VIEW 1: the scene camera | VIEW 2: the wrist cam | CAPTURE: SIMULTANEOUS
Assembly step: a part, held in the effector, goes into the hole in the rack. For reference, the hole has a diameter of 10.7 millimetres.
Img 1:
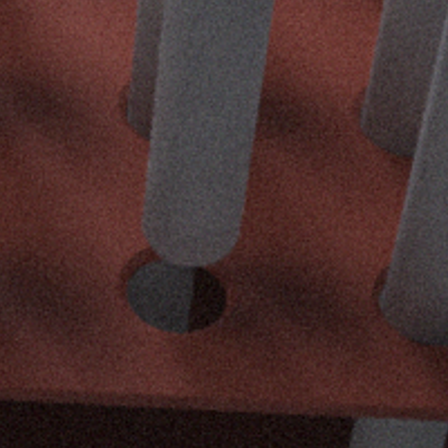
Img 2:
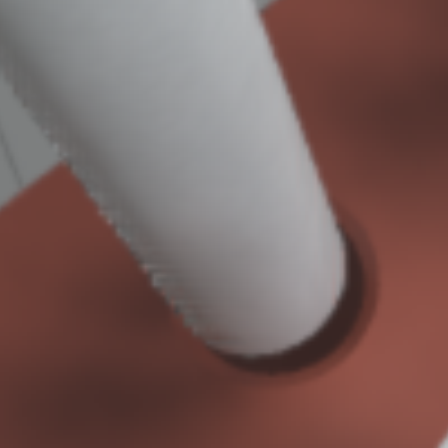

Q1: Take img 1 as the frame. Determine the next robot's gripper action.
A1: Move the part 0.6 mm to the left and 1.0 mm toward the viewer. Then push it straight in.
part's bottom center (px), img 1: [189, 233]
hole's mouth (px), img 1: [177, 288]
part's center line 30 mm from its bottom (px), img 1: [216, 23]
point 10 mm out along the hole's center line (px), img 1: [185, 225]
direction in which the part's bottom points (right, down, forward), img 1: [-0.01, 0.73, 0.68]
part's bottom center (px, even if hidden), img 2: [257, 271]
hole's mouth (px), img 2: [273, 283]
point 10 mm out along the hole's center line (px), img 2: [252, 242]
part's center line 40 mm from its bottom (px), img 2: [129, 32]
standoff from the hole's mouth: 7.8 mm
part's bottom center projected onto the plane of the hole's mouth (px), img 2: [273, 302]
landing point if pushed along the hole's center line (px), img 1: [183, 282]

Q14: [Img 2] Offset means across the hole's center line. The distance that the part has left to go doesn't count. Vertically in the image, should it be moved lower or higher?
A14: Higher

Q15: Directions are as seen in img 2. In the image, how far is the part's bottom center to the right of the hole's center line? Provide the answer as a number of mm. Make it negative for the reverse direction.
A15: 0.0
